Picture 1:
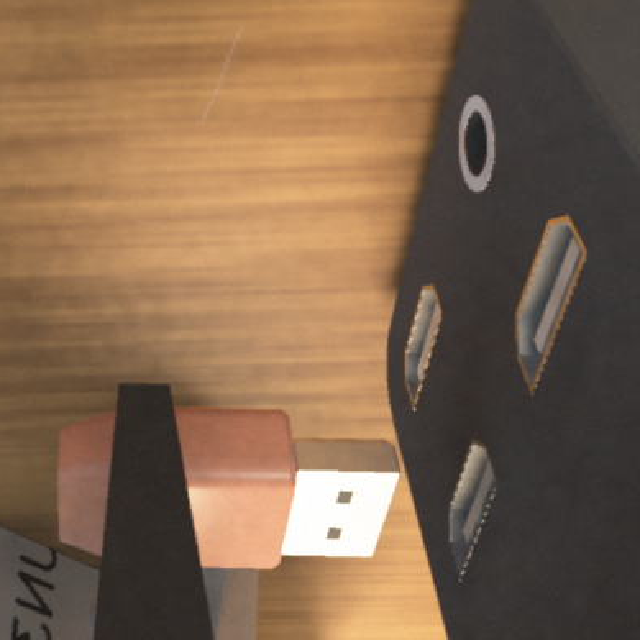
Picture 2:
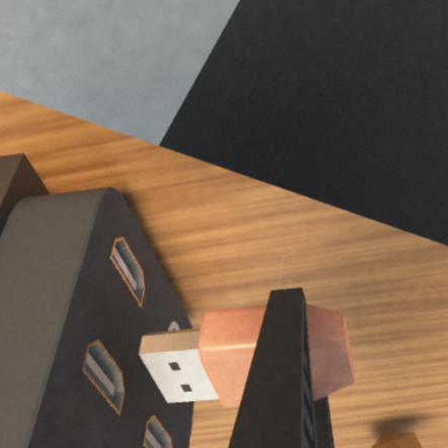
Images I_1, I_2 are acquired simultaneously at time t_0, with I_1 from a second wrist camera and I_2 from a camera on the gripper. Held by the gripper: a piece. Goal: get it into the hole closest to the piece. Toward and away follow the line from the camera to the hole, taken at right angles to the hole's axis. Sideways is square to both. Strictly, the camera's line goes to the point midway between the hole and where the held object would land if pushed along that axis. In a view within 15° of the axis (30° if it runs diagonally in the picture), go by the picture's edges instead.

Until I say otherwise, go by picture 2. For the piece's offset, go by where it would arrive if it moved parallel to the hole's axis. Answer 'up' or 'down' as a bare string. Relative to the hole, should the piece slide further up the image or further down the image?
down
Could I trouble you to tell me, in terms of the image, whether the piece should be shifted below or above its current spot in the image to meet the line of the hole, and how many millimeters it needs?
Below, 1 mm
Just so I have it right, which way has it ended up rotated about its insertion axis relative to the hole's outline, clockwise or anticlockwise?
Clockwise
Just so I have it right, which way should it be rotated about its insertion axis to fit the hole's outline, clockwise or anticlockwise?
Anticlockwise
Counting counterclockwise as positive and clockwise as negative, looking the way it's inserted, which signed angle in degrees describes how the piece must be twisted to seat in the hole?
3.0°
